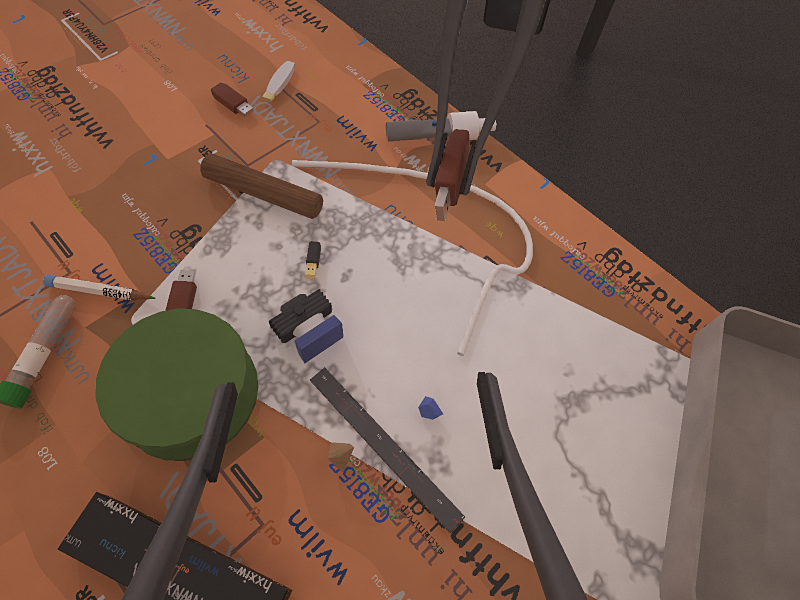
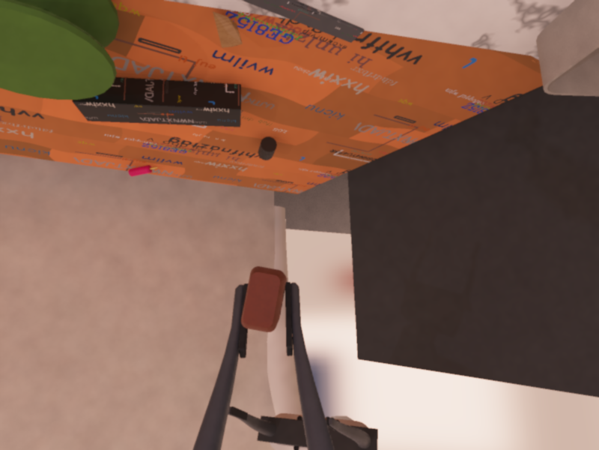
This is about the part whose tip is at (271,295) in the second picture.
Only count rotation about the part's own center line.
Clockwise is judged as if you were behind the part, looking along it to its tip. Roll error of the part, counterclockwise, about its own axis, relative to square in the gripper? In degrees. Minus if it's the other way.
-13
